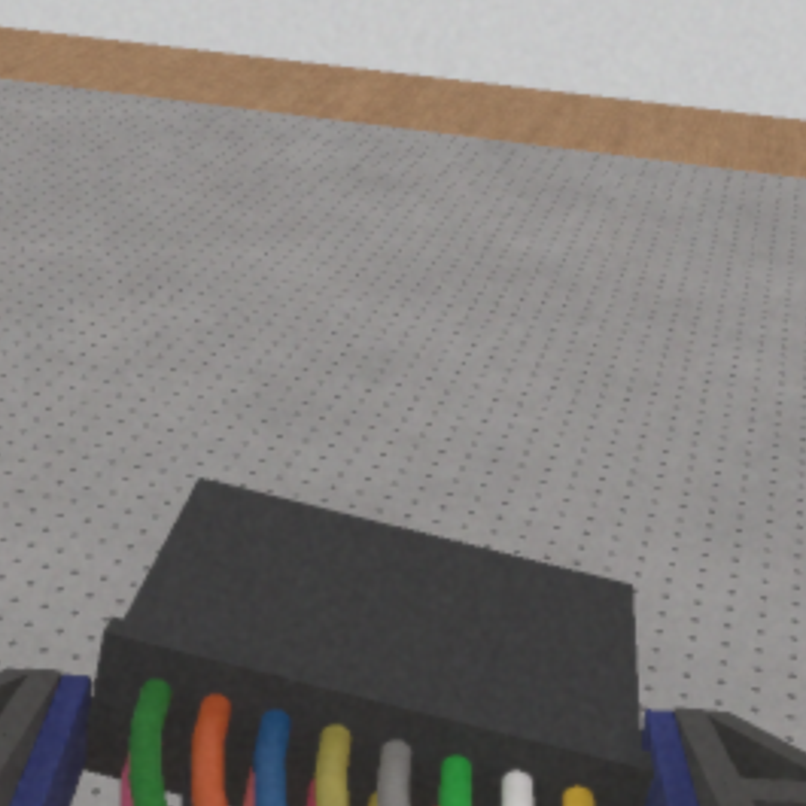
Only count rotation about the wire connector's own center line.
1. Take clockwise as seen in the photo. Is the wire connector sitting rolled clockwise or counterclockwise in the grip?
Clockwise
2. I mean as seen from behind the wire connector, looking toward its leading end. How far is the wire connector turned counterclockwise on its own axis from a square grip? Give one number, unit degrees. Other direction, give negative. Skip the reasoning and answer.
-9
